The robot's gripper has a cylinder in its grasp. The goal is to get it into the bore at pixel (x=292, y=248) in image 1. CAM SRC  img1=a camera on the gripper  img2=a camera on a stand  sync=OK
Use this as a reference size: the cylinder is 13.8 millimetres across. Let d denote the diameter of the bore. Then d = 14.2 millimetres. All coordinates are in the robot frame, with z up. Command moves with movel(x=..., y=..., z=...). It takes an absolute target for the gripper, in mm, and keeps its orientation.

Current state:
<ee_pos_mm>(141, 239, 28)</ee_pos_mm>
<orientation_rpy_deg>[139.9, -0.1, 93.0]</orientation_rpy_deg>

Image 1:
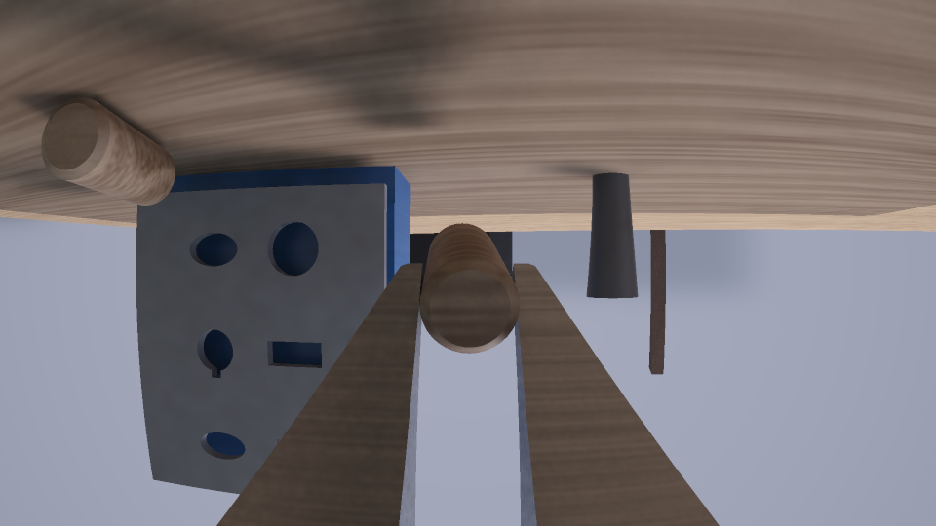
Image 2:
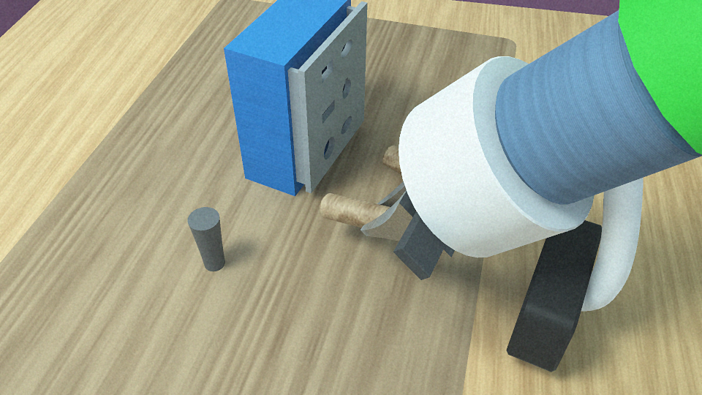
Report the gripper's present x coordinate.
141 mm
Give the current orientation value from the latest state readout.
[139.9, -0.1, 93.0]
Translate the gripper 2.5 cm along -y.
movel(x=141, y=214, z=28)
